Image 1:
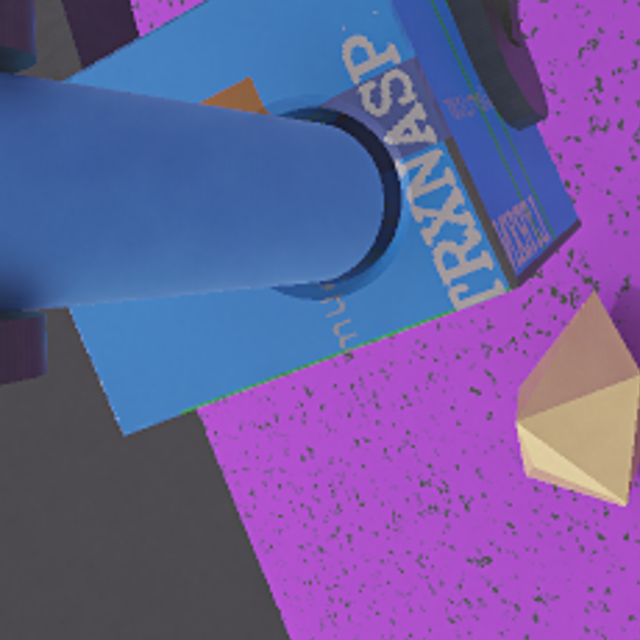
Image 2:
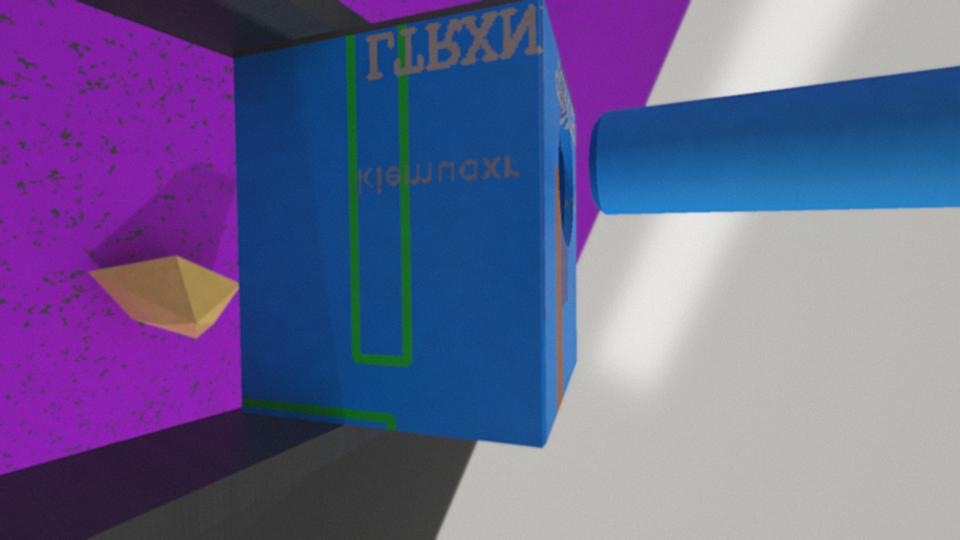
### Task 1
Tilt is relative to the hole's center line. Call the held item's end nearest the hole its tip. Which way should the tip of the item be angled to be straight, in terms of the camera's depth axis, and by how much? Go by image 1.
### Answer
Away from the camera, 3°
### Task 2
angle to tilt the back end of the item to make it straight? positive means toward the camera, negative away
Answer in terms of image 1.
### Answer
+3°
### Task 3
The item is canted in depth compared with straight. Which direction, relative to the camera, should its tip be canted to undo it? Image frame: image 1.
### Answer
Away from the camera
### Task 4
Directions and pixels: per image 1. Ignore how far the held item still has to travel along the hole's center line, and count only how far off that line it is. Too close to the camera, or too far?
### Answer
Too close.
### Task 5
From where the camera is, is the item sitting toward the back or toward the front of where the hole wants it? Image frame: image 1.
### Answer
front
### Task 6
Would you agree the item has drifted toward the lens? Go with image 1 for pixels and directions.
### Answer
Yes
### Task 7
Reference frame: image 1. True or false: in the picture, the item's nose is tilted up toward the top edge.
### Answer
False
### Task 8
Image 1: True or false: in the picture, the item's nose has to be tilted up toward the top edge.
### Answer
True
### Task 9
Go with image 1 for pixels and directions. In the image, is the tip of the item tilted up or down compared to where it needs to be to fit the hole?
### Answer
down
